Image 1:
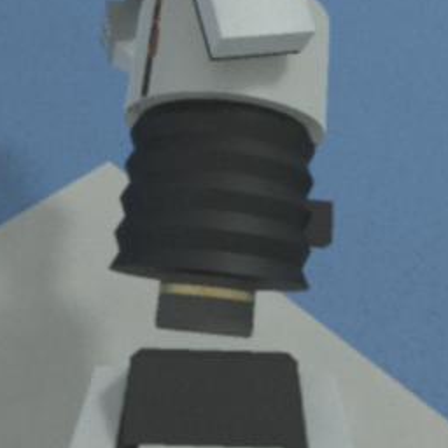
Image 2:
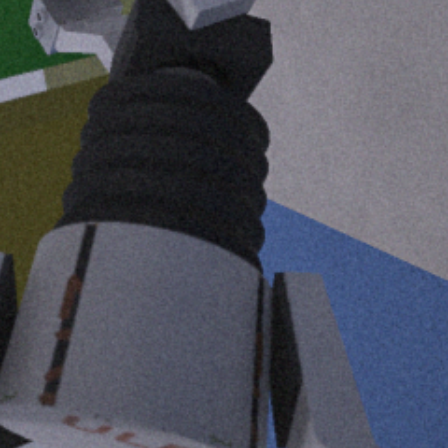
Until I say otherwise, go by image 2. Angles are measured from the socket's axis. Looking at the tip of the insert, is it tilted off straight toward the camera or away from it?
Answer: Toward
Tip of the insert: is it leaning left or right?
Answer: Right.
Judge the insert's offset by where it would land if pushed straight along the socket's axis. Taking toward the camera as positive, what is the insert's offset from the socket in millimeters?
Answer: 3 mm
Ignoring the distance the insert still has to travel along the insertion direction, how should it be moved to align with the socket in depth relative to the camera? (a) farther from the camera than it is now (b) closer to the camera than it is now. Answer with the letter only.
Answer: a
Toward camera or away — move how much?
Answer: 3 mm away from the camera.
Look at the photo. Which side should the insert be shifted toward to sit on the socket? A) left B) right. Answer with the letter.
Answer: B
